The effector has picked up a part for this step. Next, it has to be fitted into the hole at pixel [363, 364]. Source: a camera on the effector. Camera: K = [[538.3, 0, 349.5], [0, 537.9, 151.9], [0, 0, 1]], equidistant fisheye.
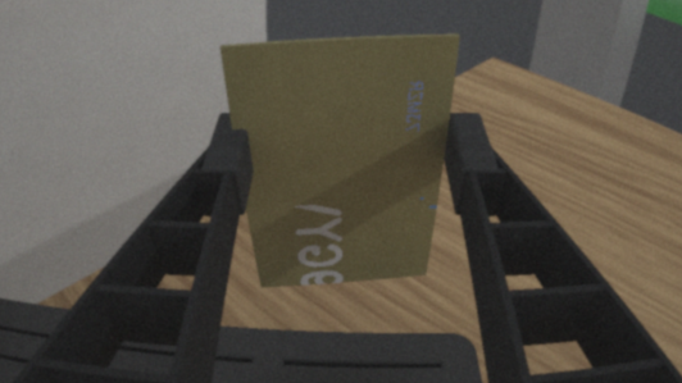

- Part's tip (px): (344, 281)
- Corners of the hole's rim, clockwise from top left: (285, 359), (439, 362), (439, 366), (285, 363)
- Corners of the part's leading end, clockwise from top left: (265, 285), (421, 273), (422, 275), (265, 287)
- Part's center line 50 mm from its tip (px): (342, 163)
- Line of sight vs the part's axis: 37.6°
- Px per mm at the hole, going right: 2.9
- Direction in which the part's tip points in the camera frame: [0.00, 0.78, 0.62]
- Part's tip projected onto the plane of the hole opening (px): (341, 335)
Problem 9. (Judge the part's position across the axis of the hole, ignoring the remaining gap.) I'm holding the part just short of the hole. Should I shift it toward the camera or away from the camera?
I should shift it toward the camera.
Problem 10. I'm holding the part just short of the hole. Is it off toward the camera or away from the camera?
It's off away from the camera.
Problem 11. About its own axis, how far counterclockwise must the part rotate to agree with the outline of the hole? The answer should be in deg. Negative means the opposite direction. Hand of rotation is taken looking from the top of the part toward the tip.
-5.6
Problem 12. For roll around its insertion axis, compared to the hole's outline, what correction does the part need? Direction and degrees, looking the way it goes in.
Clockwise 5.6°
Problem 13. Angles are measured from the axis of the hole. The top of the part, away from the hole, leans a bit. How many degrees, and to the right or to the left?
2.2° to the left
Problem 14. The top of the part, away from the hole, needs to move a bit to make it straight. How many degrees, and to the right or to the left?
2.2° to the right
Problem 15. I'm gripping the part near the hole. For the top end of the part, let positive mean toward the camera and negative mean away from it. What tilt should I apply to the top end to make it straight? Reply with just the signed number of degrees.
-5.5
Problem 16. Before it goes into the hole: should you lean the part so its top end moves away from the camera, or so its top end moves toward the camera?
away
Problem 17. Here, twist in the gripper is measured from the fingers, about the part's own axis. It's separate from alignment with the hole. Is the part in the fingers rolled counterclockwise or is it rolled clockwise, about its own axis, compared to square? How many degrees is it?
Counterclockwise, 5.6°
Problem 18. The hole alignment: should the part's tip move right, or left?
Right
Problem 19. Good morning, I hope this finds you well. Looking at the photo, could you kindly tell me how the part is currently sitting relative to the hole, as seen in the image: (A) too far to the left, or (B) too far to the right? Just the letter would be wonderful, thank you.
A
